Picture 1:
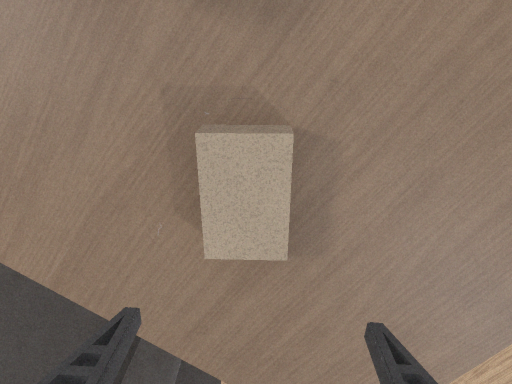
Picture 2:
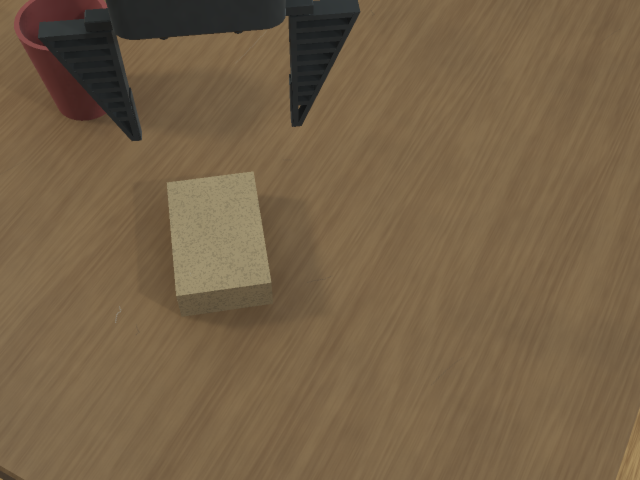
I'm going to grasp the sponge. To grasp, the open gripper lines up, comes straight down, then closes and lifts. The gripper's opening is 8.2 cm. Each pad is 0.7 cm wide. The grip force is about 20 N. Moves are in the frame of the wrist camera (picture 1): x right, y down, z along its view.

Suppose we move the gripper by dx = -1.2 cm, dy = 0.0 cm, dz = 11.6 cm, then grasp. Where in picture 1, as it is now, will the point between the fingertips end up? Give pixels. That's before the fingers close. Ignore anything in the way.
[237, 256]

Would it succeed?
No.

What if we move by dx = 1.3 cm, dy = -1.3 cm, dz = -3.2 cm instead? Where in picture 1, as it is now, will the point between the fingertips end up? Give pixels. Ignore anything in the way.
[301, 324]

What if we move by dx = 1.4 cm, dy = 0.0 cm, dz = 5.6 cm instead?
[279, 278]
